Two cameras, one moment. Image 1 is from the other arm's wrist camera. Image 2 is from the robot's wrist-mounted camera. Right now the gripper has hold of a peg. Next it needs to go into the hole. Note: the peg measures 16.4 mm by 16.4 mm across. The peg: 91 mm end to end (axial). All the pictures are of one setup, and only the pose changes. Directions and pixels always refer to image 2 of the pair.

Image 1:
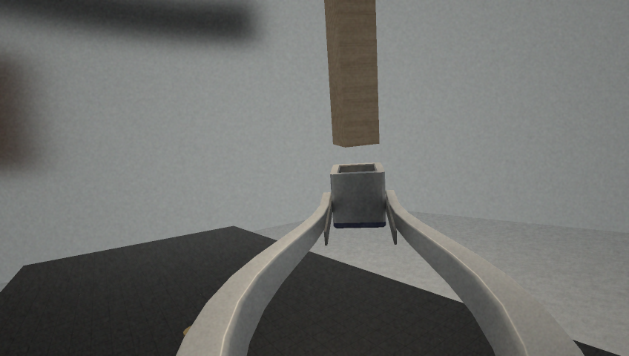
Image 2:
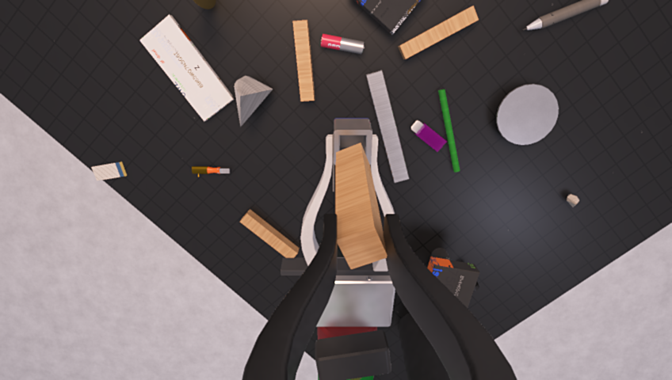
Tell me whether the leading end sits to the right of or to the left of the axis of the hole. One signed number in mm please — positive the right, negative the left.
-1
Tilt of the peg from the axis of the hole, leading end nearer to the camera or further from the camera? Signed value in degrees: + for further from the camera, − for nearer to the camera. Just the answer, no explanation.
0
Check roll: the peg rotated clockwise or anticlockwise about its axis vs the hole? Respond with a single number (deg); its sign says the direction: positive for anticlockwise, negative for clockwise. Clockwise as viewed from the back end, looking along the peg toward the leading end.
23
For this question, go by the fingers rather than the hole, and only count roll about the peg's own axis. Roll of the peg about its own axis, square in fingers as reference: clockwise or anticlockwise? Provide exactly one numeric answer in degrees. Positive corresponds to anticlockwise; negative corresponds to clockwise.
23
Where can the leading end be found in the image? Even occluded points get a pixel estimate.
[353, 158]
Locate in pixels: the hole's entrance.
[352, 148]
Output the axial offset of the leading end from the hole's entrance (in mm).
12

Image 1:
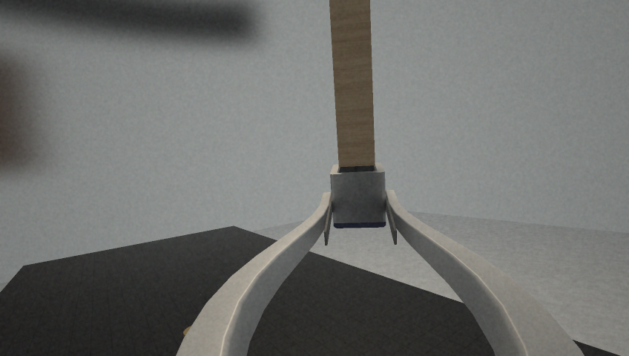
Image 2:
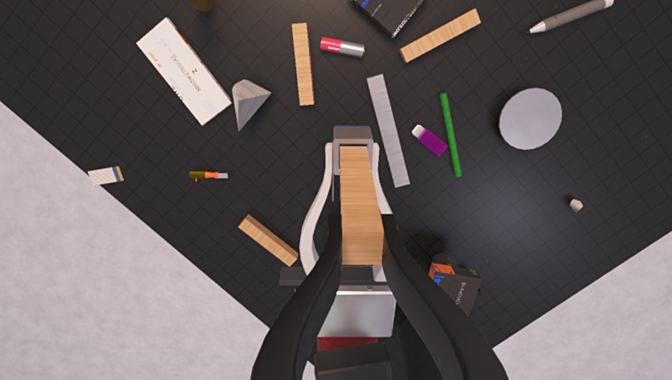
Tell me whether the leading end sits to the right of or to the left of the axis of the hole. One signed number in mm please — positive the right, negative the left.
0
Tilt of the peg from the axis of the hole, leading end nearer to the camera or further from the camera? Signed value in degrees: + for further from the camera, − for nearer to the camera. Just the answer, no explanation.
0
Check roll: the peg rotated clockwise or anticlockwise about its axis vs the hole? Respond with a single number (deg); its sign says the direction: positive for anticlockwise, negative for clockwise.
0
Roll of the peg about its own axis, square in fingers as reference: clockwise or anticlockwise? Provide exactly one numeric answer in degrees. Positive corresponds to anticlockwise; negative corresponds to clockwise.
0
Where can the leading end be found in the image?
[353, 158]
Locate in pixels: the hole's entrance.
[353, 157]
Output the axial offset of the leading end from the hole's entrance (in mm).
2

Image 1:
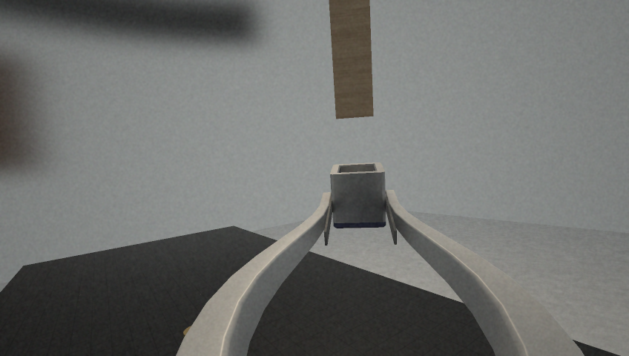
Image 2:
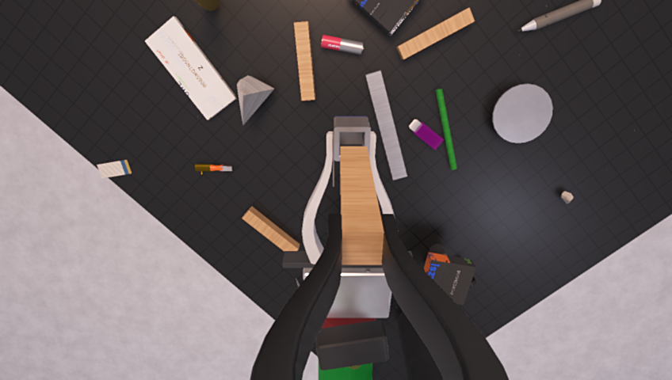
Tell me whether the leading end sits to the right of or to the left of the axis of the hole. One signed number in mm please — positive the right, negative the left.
0
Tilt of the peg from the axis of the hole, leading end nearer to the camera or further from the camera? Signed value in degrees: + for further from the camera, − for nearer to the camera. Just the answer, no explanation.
0
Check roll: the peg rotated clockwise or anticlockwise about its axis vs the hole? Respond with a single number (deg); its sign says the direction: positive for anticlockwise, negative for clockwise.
0
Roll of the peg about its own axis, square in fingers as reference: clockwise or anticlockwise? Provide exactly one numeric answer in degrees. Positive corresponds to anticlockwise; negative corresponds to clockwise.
0
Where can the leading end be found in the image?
[353, 158]
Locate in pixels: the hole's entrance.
[351, 144]
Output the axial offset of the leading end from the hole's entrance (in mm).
24
